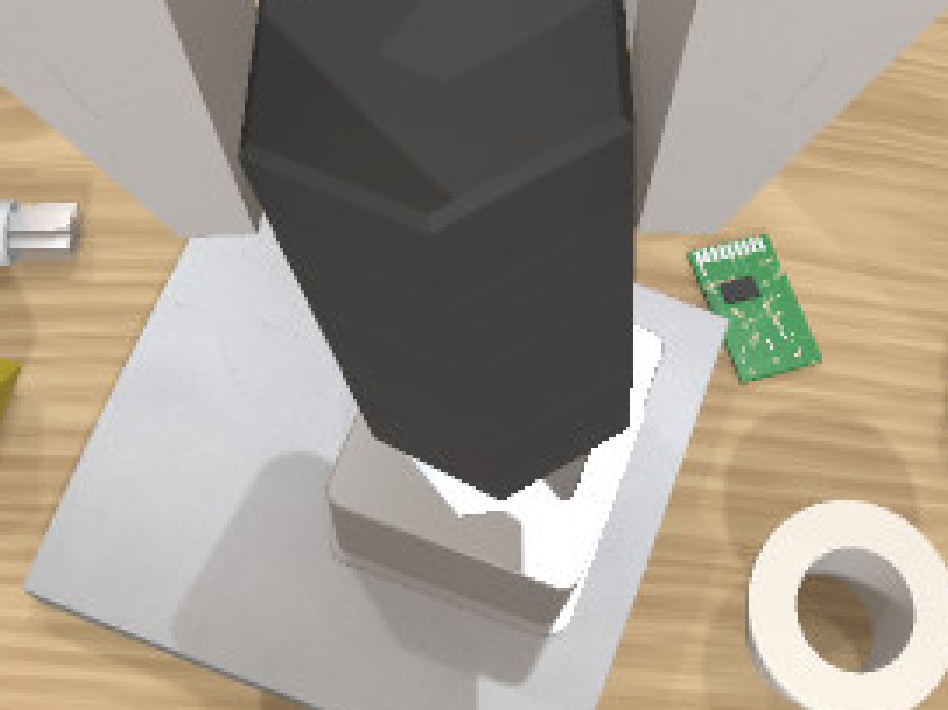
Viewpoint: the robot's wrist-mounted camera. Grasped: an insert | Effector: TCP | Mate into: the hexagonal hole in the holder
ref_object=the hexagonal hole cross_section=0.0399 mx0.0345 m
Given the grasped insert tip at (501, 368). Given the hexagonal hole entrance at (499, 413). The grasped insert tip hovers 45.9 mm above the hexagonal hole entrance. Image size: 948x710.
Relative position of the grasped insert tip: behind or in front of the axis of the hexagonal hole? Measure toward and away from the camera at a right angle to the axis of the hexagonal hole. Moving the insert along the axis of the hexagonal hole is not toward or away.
In front
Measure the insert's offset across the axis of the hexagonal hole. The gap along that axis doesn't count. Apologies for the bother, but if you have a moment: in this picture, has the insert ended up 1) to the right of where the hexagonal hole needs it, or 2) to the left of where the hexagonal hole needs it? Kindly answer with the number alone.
2
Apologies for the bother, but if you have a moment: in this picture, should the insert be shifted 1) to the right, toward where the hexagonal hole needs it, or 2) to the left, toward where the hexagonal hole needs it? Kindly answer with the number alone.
1
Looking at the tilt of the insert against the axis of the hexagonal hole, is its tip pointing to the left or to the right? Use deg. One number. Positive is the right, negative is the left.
10
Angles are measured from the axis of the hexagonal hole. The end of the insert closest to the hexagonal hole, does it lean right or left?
It leans right.
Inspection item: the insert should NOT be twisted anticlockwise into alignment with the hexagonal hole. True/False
True
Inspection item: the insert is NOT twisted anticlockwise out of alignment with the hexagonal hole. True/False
False
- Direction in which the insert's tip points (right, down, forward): [0.10, 0.24, 0.97]
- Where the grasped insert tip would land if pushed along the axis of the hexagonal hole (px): (482, 475)
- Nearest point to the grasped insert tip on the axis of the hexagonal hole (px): (522, 294)
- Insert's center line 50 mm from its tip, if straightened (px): (538, 167)
